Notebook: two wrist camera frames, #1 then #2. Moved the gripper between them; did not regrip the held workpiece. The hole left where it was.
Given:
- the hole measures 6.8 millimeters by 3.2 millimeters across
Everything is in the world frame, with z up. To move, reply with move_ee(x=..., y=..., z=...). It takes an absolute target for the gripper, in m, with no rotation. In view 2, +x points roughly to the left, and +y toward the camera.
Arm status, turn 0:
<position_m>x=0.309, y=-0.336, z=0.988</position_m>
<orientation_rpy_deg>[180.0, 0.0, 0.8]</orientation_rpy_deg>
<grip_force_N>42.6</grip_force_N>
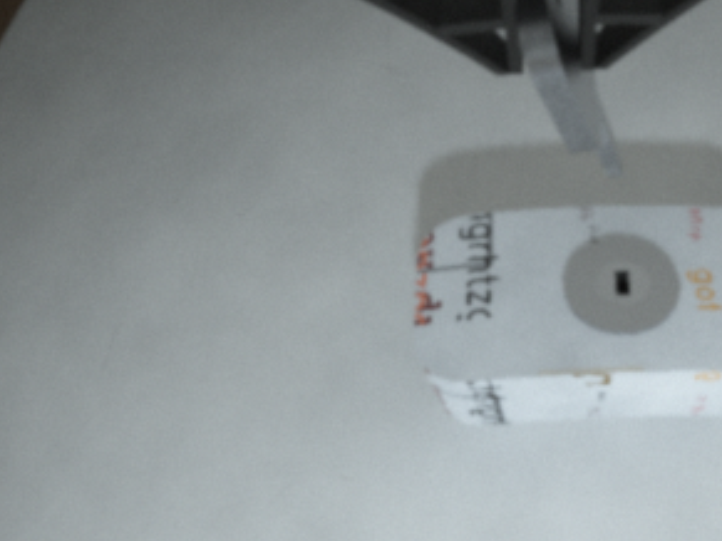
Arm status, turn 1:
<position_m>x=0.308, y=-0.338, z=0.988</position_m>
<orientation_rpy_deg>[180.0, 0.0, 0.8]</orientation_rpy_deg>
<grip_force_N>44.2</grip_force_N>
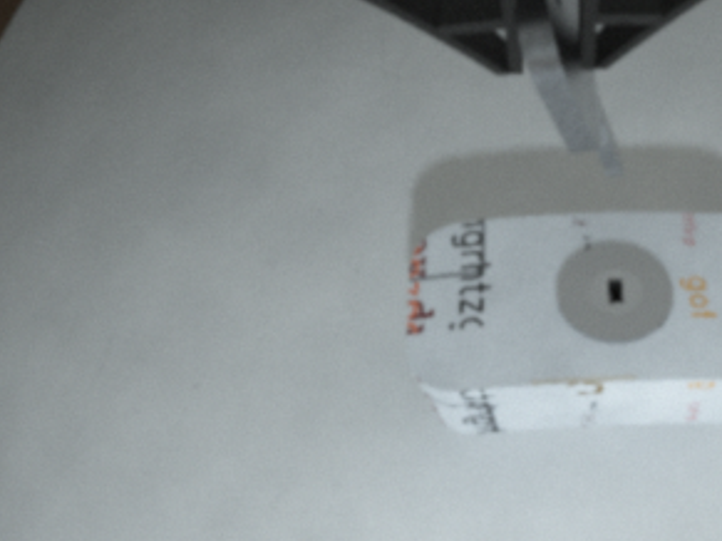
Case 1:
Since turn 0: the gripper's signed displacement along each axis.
x=-0.001, y=-0.002, z=0.000
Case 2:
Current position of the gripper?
x=0.308, y=-0.338, z=0.988
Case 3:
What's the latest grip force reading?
44.2 N
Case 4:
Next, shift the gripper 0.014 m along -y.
move_ee(x=0.308, y=-0.352, z=0.988)
